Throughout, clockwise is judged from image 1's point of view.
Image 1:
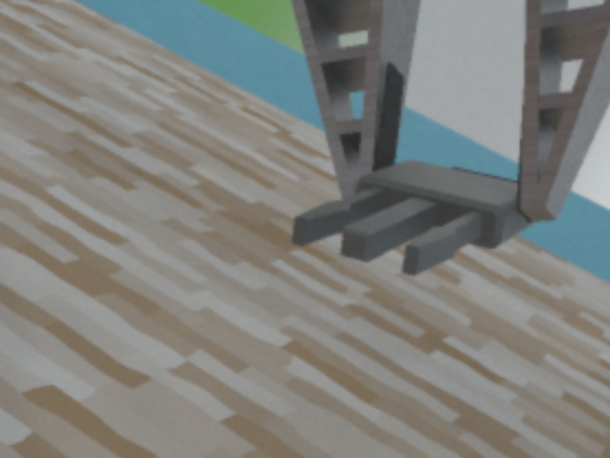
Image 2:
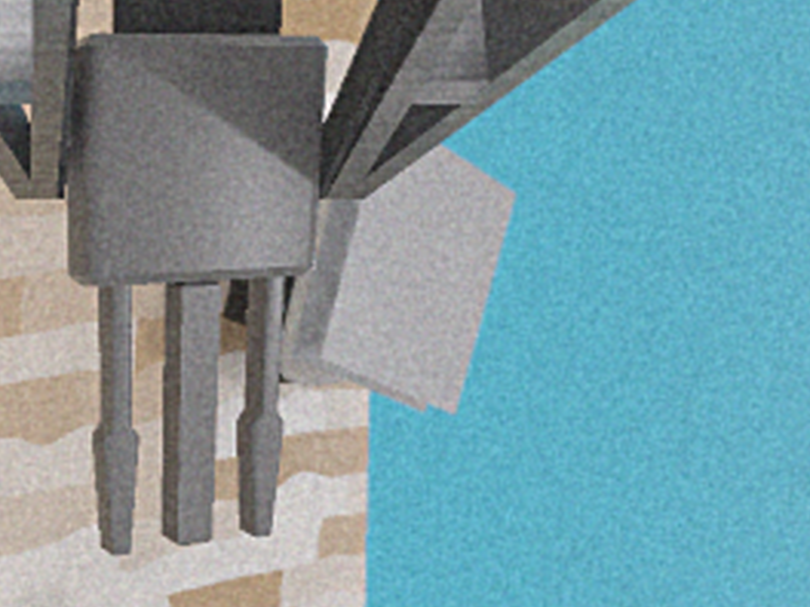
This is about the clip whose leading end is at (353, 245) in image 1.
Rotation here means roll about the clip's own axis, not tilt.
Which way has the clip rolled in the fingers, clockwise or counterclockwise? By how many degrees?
clockwise, 18 deg
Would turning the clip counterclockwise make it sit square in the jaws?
yes
